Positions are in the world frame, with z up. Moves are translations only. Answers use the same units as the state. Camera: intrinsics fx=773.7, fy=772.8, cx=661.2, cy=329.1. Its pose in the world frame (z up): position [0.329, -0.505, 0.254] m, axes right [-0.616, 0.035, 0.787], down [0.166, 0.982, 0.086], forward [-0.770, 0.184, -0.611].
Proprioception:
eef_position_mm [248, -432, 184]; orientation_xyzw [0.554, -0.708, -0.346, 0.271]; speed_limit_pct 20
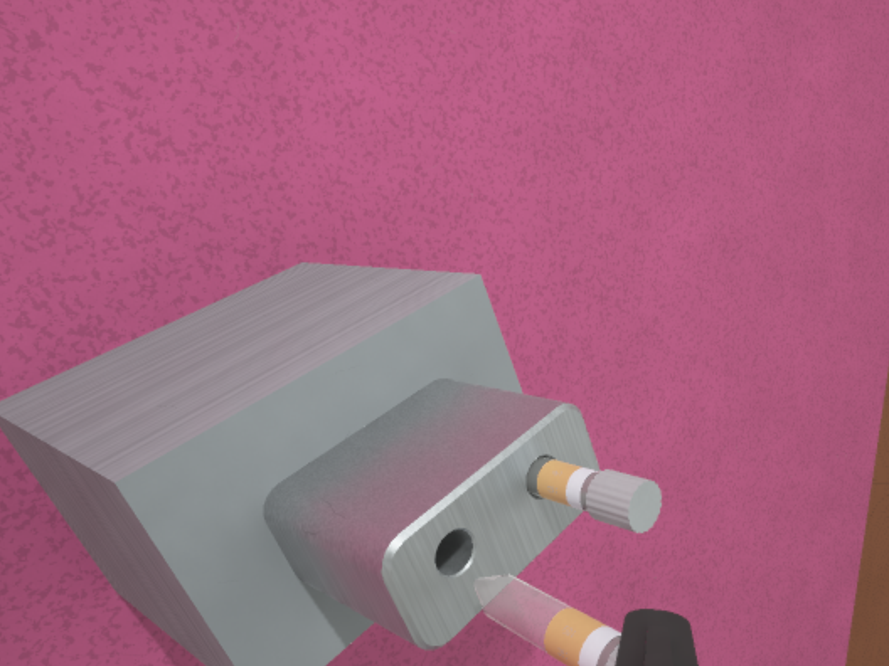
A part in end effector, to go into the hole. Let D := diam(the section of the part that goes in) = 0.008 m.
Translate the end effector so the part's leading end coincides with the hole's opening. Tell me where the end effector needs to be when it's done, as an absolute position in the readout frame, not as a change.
[248, -436, 178]
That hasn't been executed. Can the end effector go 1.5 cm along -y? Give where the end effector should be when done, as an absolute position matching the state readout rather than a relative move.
[248, -447, 184]
